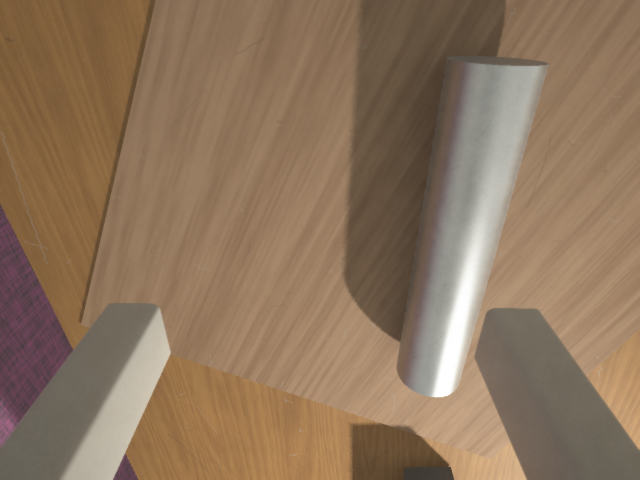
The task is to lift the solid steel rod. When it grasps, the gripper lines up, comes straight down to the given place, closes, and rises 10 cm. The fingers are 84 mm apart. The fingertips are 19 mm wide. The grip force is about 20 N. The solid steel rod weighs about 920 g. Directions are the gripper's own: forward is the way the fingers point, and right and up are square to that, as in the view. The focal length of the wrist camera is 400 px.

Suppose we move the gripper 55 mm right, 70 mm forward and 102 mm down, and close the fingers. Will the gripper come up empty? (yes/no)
yes

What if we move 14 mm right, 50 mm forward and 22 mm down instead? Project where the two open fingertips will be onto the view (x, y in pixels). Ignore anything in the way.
(254, 285) and (462, 287)

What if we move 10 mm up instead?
(158, 298) and (484, 302)

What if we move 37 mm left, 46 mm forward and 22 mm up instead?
(96, 185) and (339, 188)

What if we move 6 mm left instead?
(144, 327) and (454, 331)
